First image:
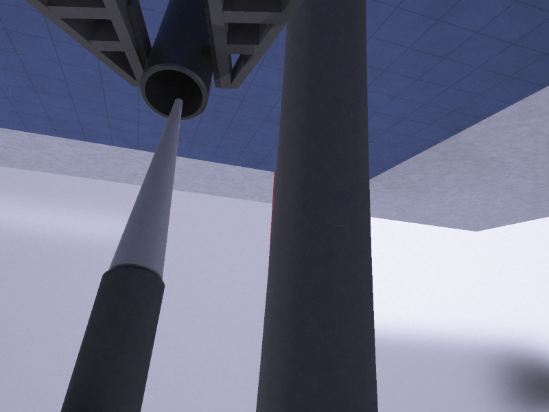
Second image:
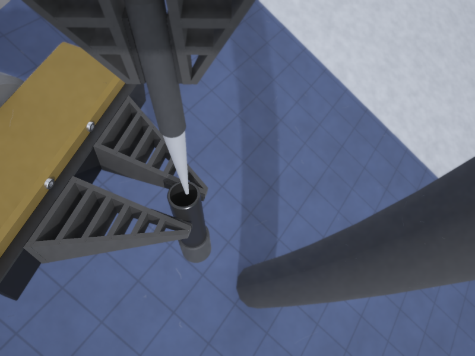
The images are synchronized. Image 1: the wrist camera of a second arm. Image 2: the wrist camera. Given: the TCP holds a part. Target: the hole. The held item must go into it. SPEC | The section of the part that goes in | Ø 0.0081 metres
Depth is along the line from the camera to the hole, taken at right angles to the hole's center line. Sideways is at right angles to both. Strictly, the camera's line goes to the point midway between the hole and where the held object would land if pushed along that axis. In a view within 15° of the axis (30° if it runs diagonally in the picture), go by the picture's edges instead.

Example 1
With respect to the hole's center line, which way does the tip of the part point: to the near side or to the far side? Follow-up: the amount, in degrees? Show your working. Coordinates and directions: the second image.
Tip at [187, 192]
50 mm back along its center line: [170, 116]
If it were straight, that would be at [170, 116]
The difference has a component of 0.0 px to the near side
At about 2.25 px/mm, that's 0.0 / 2.25 = 0.0 mm
Its tail end leans asin(0.0 / 50) = 0° that way
=> 0°
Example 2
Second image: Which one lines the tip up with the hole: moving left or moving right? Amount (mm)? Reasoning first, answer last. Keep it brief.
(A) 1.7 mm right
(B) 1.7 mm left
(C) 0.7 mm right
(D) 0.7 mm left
Tip at [187, 192], hole at [183, 194]
Gap along the axis ≈ 0.5 mm
Pushed straight in, it lands at [187, 193]
Its miss has a component of 3.7 px right
Scale that way ≈ 2.24 px/mm
Offset = 3.7 / 2.24 = 1.7 mm
=> B
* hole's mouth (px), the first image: [173, 94]
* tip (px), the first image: [179, 101]
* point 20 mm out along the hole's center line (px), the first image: [156, 158]
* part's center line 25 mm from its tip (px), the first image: [158, 185]
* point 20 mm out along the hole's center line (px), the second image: [177, 169]
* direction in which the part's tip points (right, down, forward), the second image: [-0.01, 0.54, 0.84]
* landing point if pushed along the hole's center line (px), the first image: [179, 100]
